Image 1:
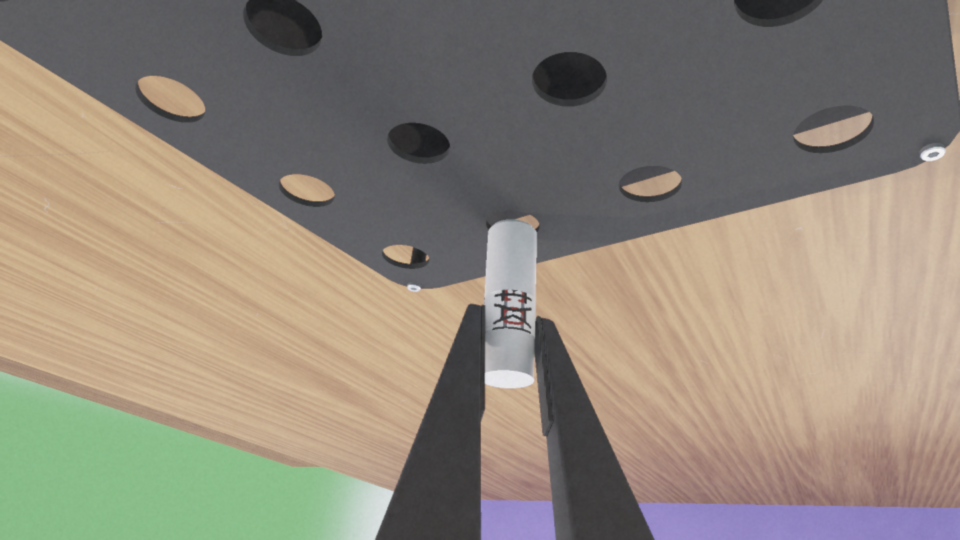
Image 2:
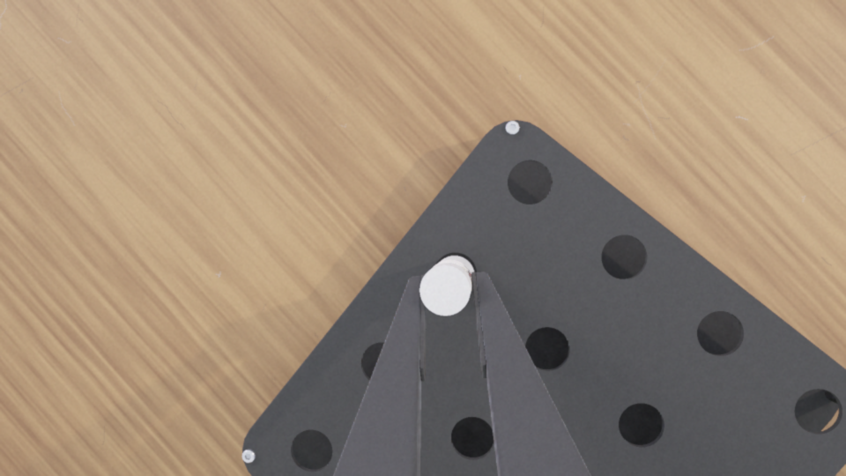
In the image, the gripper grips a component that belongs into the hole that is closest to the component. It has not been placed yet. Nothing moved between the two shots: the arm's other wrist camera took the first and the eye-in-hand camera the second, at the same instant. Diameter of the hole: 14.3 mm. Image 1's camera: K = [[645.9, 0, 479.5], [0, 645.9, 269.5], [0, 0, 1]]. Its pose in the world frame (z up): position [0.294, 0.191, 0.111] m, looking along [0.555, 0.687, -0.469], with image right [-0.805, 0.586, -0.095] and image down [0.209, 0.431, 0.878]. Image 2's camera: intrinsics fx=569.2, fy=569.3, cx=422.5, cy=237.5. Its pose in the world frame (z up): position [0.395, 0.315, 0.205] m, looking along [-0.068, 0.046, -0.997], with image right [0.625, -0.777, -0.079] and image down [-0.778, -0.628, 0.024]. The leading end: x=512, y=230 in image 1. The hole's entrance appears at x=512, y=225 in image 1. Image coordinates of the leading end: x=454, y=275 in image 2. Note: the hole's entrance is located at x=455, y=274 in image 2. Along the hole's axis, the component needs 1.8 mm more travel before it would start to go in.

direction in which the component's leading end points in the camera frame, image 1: [0.06, -0.88, 0.47]
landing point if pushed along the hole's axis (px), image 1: x=513, y=225
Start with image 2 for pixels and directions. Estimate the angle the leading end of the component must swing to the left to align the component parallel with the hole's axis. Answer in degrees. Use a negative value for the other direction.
2
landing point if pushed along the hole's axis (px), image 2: x=454, y=274
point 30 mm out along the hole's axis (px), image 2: x=452, y=283
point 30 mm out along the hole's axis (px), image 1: x=503, y=330
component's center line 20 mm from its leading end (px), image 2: x=450, y=281
